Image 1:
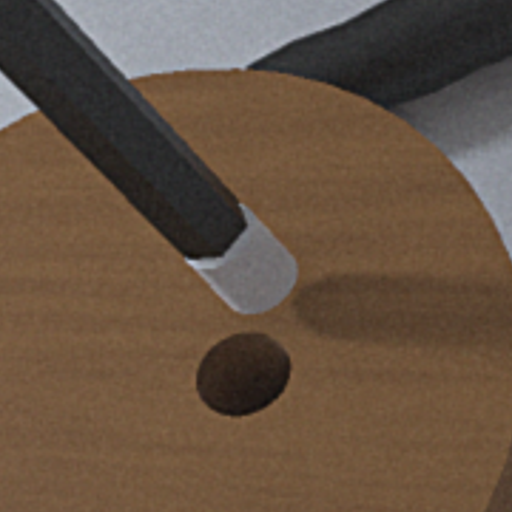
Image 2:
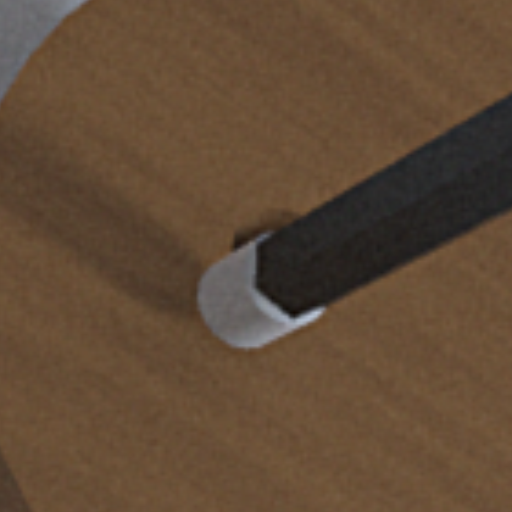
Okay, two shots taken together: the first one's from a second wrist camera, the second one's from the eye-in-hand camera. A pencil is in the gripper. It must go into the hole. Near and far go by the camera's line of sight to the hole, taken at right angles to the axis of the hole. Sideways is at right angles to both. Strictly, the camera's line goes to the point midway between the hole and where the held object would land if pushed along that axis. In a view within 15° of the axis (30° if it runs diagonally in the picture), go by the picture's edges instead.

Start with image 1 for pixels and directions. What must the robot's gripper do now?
Tilt the pencil's tail end 7 deg right and 8 deg toward the camera, pivoting on its bottom. Shift the pencil 0.0067 m left and 0.0054 m toward the camera. Then push it straight in.
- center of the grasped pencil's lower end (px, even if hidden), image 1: (266, 286)
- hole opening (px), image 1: (242, 373)
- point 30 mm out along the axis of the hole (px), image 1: (126, 214)
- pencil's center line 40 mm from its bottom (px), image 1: (38, 46)
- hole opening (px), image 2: (286, 259)
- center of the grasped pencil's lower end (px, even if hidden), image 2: (235, 306)
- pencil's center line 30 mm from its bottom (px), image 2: (416, 206)
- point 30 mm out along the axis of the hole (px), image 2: (414, 102)
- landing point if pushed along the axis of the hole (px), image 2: (225, 319)
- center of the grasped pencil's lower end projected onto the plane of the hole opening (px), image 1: (275, 300)
